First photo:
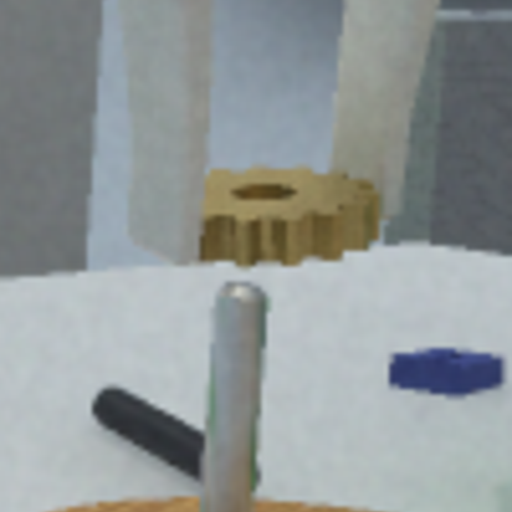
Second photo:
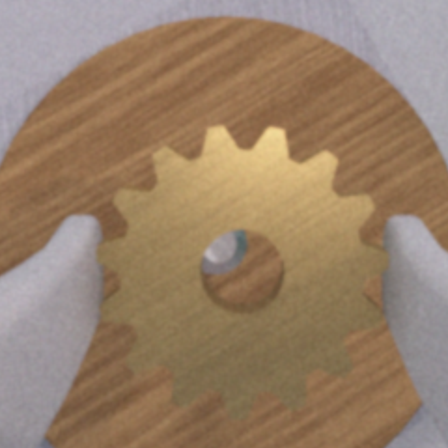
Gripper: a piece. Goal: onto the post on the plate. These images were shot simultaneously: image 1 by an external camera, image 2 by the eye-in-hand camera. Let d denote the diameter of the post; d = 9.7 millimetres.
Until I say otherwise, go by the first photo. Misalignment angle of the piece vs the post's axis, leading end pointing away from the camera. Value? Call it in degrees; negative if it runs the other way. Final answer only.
9
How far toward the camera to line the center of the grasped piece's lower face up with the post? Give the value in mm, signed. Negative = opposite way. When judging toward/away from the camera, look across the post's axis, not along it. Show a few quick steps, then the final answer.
Leading end at (264, 237), post at (242, 283)
Gap along the axis ≈ 8.7 mm
Pushed straight on, it lands at (260, 285)
Its miss has a component of 0.2 px toward the camera
Scale that way ≈ 0.69 px/mm
Offset = 0.2 / 0.69 = 0.3 mm
=> -0.3
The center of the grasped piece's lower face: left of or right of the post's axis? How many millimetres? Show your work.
Leading end at (264, 237), post at (242, 283)
Gap along the axis ≈ 8.7 mm
Pushed straight on, it lands at (260, 285)
Its miss has a component of 18.3 px right
Scale that way ≈ 5.58 px/mm
Offset = 18.3 / 5.58 = 3.3 mm
=> 3.3 mm right
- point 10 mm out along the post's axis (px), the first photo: (246, 228)
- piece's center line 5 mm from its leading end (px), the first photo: (263, 210)
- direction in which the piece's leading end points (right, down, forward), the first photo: [0.03, 0.97, 0.24]
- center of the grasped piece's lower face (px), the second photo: (242, 263)
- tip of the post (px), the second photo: (218, 244)
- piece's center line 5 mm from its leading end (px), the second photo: (242, 268)
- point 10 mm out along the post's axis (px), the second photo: (228, 248)
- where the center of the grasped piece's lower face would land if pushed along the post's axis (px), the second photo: (233, 259)
